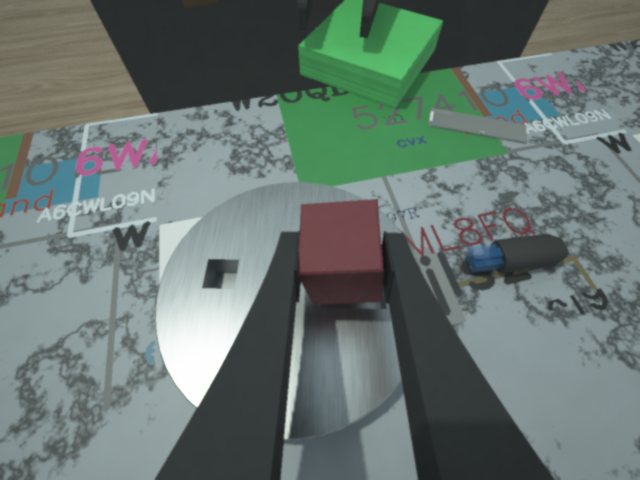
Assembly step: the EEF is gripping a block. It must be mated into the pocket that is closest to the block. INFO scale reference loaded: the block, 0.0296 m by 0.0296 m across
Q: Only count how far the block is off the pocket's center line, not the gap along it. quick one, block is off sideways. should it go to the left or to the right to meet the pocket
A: to the right

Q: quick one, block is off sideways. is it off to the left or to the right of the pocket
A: to the left

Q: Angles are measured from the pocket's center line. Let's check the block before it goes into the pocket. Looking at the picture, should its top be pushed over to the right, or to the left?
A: Right

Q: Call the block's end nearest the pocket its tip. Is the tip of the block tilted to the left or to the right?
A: The tip is tilted to the right.

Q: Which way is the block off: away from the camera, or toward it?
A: toward

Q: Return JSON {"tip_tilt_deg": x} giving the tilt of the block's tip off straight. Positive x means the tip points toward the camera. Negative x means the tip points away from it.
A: {"tip_tilt_deg": -3}

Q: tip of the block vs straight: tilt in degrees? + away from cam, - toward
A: +3°

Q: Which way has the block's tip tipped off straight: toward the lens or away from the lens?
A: Away from the lens, by 3°.
